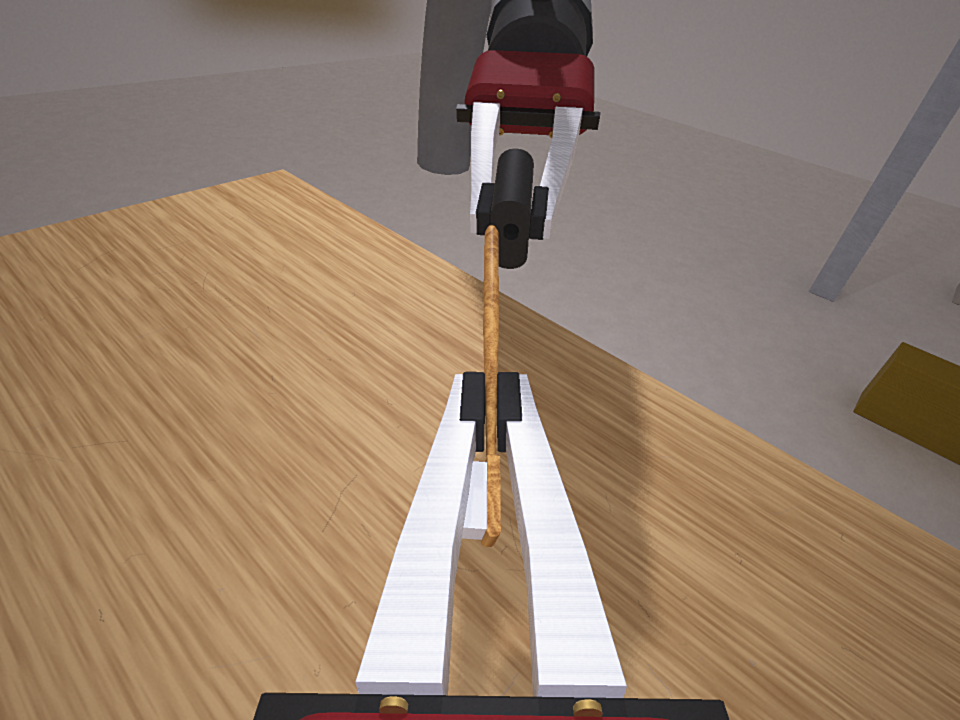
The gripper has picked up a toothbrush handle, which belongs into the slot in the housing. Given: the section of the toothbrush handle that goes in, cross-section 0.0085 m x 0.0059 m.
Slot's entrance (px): (510, 232)
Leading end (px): (491, 229)
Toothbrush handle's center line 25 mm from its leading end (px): (491, 266)
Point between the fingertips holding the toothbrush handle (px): (490, 388)
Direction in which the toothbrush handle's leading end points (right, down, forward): [0.01, -0.79, 0.62]
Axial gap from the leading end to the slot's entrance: 10 mm
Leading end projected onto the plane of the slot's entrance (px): (493, 215)
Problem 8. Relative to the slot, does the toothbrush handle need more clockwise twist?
No.
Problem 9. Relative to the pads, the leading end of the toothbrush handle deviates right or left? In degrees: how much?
0°
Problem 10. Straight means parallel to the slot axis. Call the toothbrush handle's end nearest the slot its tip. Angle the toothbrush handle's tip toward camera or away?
toward
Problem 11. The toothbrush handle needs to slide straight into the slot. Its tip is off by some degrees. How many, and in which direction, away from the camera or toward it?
2 degrees, away from the camera.
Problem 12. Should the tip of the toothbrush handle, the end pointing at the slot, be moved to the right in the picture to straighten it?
Yes
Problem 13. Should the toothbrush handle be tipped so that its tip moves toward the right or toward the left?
Its tip should move toward the right.
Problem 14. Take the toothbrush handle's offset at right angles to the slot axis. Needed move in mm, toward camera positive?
-8 mm
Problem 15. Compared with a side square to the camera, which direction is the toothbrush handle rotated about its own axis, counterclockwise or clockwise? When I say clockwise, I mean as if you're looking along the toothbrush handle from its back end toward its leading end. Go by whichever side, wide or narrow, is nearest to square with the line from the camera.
Clockwise
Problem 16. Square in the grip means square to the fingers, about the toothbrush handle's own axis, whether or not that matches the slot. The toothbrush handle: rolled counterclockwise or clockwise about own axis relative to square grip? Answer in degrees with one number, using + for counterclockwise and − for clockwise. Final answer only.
-10
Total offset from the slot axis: 13 mm
